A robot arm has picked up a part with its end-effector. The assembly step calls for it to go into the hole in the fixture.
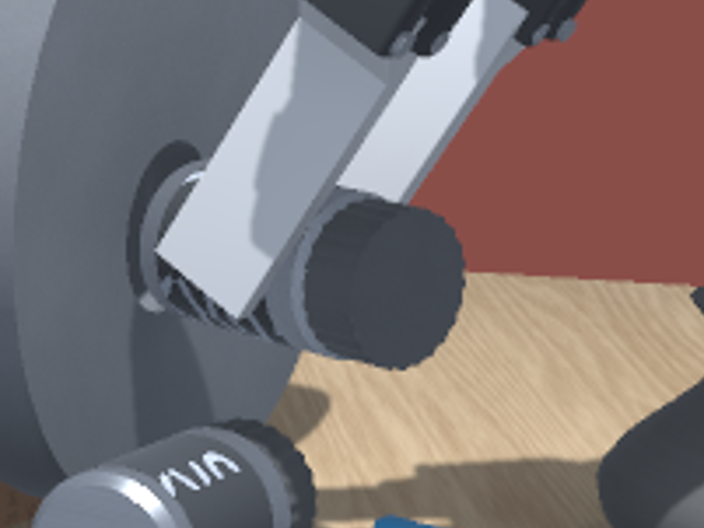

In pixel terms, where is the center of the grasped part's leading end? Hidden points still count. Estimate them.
(193, 236)

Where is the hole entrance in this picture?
(169, 226)

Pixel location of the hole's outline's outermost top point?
(184, 140)

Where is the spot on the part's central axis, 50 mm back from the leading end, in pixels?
(377, 281)

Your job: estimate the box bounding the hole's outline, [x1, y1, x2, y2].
[126, 140, 210, 312]

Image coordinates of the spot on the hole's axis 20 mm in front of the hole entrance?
(259, 241)

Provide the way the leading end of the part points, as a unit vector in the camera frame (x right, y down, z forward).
[-0.63, -0.17, 0.76]

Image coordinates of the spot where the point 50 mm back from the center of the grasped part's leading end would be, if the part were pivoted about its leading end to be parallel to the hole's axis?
(430, 277)

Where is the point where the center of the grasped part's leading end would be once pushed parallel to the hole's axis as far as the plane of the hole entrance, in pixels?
(157, 230)

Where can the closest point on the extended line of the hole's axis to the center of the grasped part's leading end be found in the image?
(205, 232)

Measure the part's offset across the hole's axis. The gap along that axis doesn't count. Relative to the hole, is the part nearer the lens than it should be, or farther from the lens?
Nearer

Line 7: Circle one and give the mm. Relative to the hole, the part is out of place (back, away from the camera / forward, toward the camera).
Forward, toward the camera, 4.9 mm

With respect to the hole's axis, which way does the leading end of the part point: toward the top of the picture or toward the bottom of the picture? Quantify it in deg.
Up, 2.8 degrees

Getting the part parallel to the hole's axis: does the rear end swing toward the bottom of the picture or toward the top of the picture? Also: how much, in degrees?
Up, 2.8 degrees

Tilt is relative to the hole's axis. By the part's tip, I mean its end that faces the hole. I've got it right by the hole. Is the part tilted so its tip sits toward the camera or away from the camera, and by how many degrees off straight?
Tip away from the camera, 20.1°

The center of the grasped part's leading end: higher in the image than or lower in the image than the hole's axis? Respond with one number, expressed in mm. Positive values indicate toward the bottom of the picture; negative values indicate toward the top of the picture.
1.2

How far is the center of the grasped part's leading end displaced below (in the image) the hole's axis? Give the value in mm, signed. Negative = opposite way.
1.2

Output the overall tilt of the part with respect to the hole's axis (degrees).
20.3 degrees
